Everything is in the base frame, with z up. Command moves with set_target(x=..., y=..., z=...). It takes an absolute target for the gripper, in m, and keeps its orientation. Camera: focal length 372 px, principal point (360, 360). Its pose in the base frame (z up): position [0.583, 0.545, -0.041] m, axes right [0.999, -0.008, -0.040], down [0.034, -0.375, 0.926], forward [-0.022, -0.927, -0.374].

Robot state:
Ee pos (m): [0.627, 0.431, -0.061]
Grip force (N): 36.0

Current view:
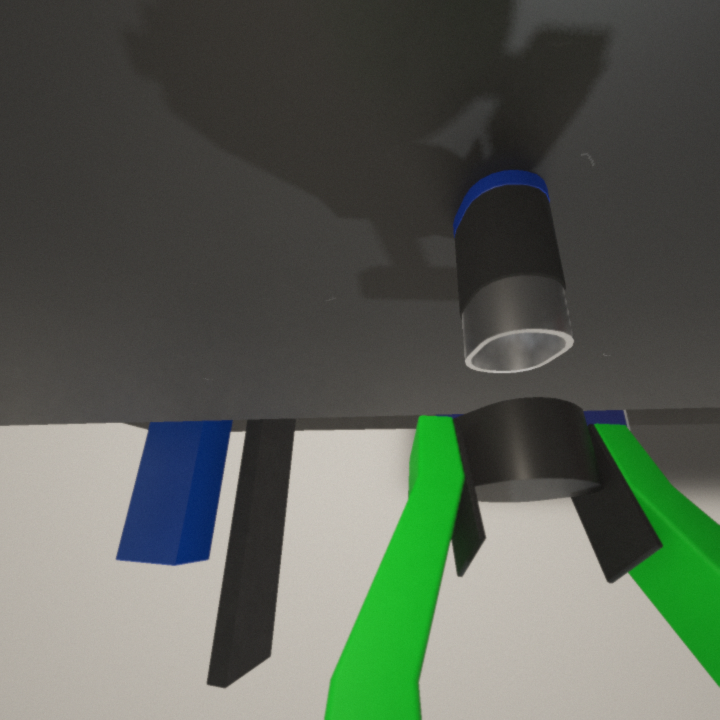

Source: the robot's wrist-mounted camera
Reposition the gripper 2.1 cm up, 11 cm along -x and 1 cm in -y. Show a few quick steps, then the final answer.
Now at [0.627, 0.431, -0.061]
Move by [-0.110, -0.010, 0.021]
x: 0.627 - 0.110 = 0.517
y: 0.431 - 0.010 = 0.421
z: -0.061 + 0.021 = -0.040
Final answer: set_target(x=0.517, y=0.421, z=-0.040)
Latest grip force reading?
36.0 N
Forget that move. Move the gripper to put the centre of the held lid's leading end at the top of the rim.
set_target(x=0.631, y=0.432, z=-0.083)
